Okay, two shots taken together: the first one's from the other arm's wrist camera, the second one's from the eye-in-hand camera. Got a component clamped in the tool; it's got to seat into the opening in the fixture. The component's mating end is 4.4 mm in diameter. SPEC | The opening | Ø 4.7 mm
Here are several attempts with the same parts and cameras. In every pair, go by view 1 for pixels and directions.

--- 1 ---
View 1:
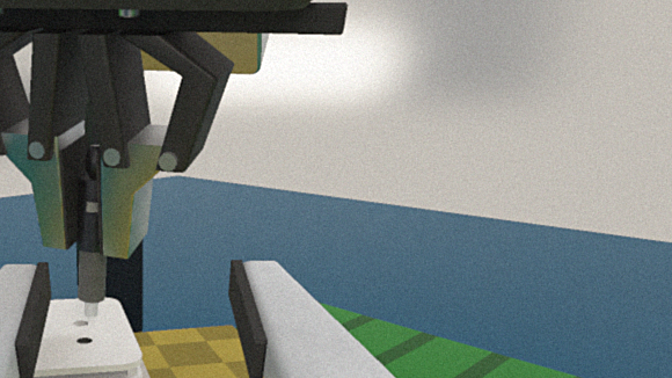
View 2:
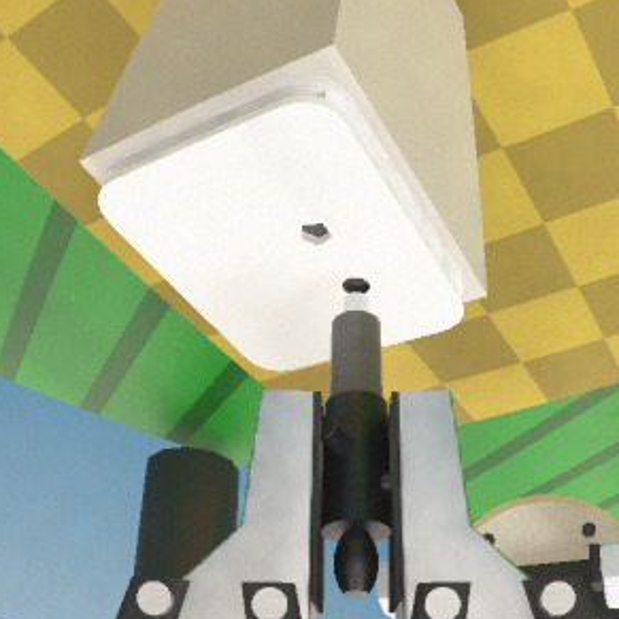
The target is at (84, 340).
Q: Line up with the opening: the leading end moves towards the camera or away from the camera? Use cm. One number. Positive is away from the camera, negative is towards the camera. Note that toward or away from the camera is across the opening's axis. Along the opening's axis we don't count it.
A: -0.42
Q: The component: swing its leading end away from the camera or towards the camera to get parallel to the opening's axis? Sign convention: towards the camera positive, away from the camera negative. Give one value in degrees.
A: 1
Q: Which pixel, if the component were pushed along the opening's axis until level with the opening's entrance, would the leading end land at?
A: (91, 335)

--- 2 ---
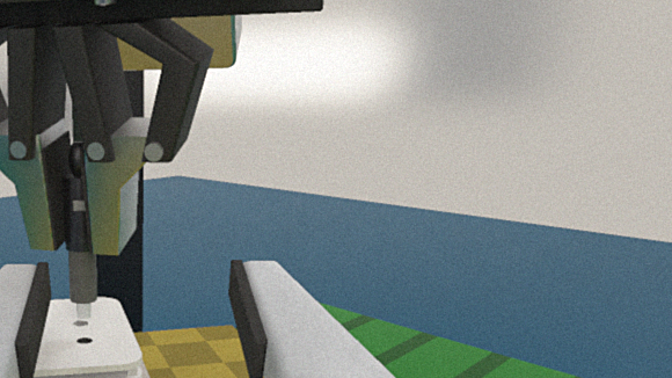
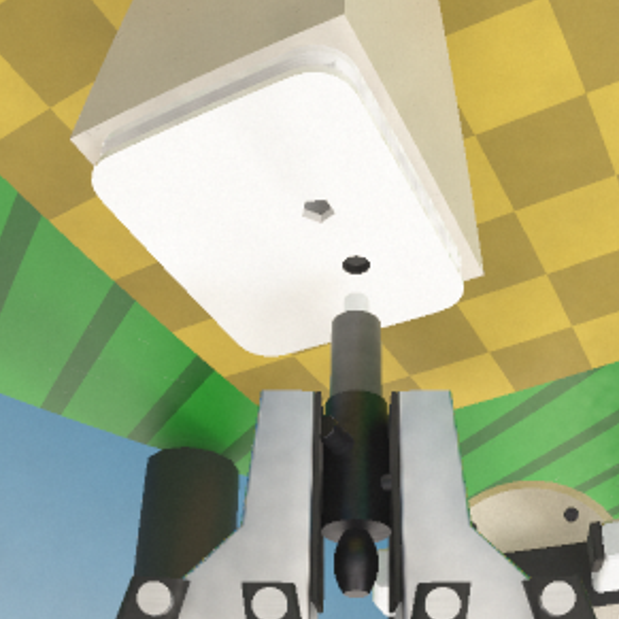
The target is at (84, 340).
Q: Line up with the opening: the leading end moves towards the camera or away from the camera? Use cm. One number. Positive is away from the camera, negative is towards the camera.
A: 0.00
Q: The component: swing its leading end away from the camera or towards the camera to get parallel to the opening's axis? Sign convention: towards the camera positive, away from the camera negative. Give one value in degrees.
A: 0
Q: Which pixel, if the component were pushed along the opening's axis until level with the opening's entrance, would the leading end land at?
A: (84, 340)

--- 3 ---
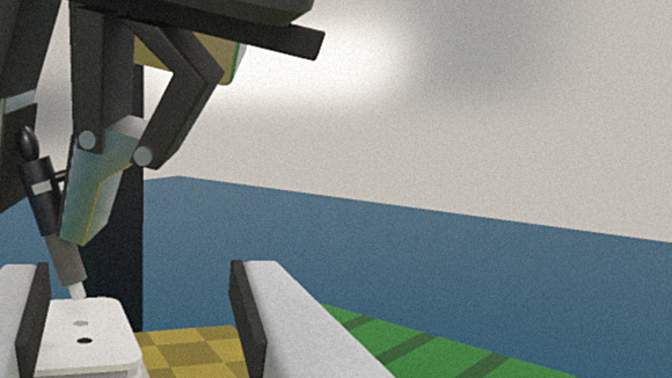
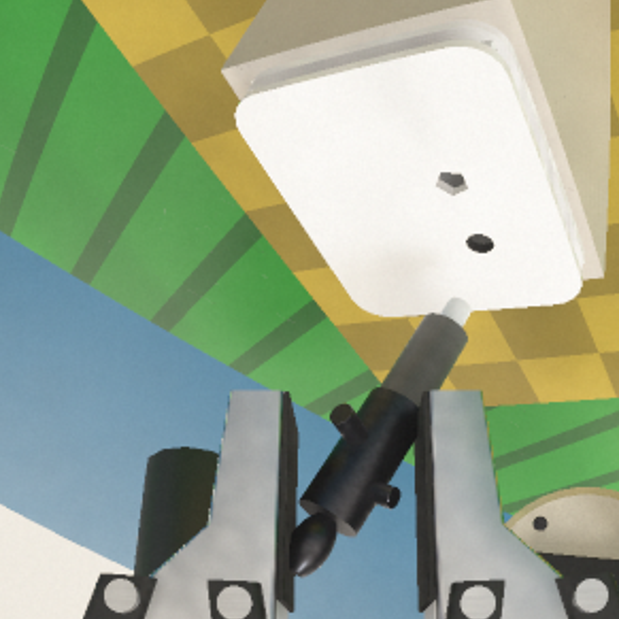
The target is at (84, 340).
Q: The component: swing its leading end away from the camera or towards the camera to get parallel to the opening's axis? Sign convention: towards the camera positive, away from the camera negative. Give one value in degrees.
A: -3
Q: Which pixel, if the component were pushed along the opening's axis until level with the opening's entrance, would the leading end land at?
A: (80, 340)

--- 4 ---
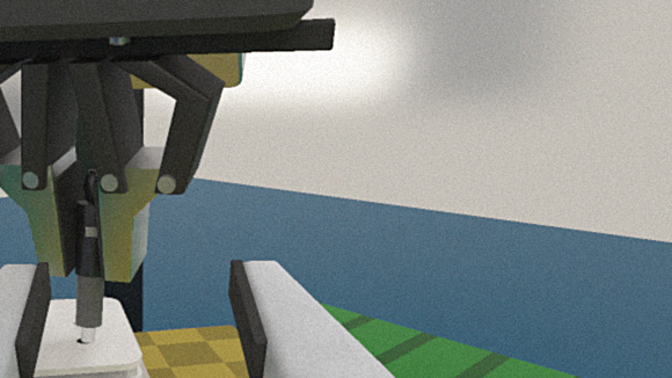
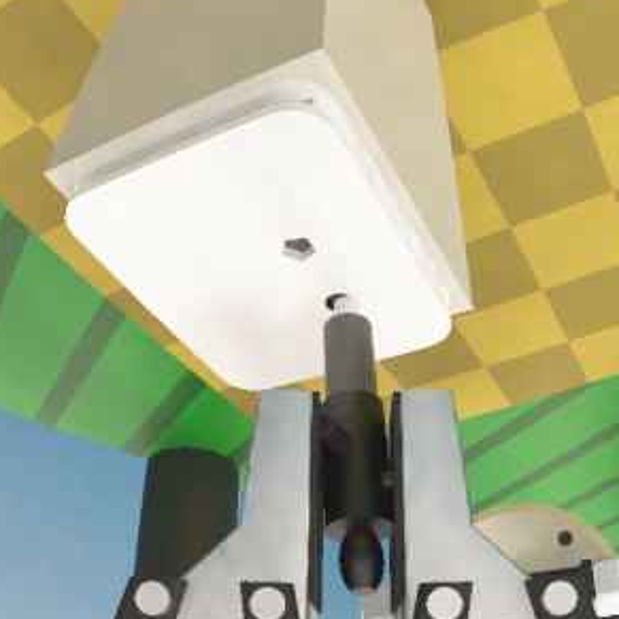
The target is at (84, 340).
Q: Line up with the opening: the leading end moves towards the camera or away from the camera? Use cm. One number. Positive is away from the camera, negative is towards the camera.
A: 0.05
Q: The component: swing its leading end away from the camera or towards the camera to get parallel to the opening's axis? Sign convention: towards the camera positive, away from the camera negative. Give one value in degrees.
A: -1
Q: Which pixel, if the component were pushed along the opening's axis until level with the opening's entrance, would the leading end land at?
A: (88, 341)

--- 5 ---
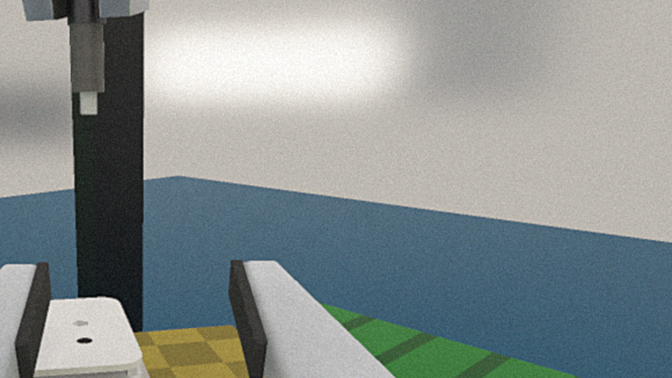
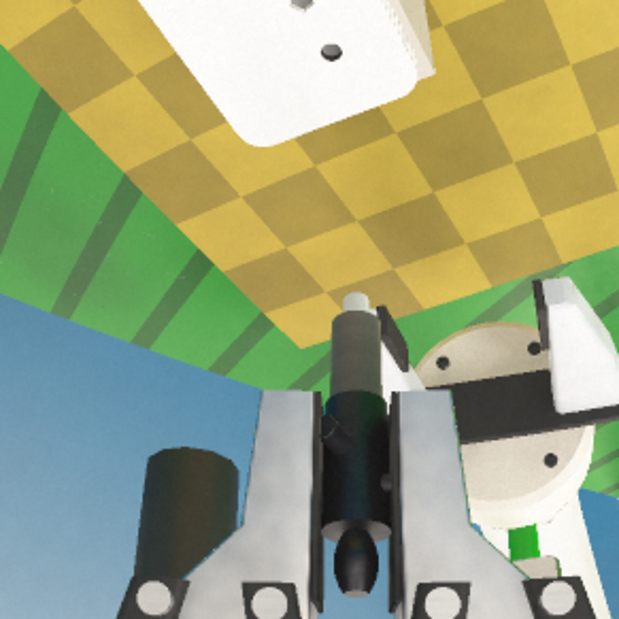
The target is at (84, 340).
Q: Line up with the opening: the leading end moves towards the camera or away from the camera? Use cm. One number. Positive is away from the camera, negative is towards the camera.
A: 0.76
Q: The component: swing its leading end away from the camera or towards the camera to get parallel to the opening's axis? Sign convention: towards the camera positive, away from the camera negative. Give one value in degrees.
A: -1
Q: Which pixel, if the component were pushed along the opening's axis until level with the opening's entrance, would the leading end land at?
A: (94, 350)
